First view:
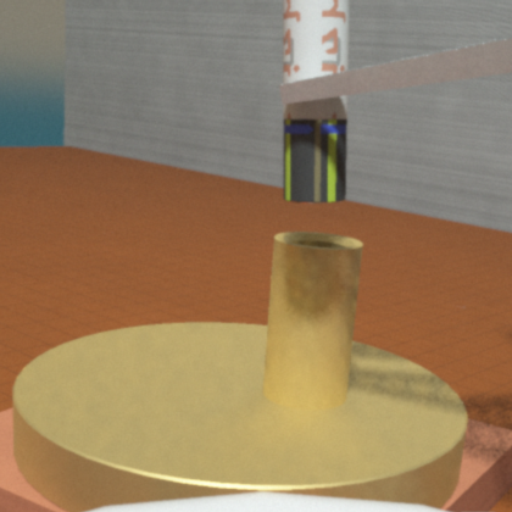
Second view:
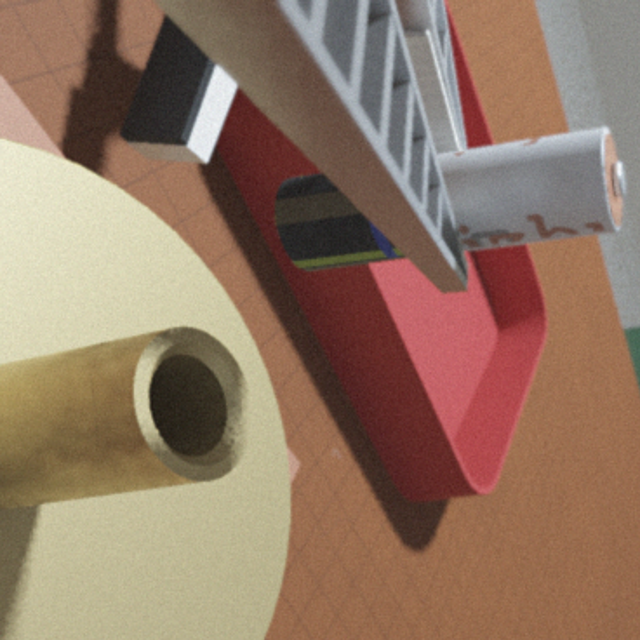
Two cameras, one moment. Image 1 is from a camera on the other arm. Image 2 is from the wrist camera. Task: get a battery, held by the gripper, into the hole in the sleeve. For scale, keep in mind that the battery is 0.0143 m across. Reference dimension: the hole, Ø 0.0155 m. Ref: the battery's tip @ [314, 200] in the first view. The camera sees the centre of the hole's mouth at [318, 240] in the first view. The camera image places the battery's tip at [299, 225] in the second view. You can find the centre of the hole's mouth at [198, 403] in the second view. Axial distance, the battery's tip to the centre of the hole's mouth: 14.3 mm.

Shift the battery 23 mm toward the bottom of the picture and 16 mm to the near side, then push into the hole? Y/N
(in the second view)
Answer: No. Tilt the battery's rear end 5° toward the top of the picture and 3° to the near side, pivoting on its tip. Then make that move, and slide it straight in.
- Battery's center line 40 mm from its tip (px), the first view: [316, 16]
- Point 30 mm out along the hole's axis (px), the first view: [329, 124]
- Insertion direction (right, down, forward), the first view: [-0.08, 0.96, 0.28]
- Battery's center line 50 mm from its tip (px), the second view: [613, 180]
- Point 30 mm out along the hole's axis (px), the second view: [375, 373]
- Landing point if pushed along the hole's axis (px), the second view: [225, 243]
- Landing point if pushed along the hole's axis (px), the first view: [309, 261]
